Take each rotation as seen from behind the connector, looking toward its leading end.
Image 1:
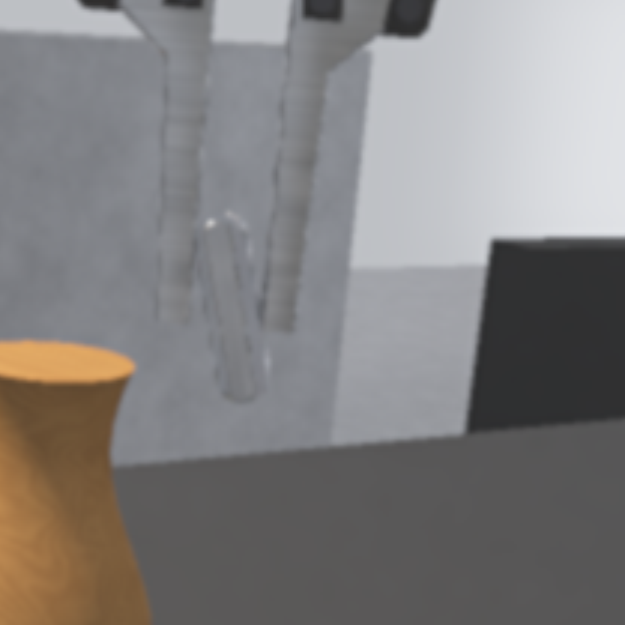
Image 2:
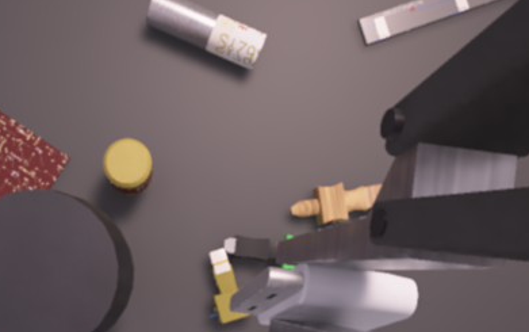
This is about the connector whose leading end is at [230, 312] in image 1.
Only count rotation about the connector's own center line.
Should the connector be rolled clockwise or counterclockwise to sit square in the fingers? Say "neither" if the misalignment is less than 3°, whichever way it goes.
counterclockwise
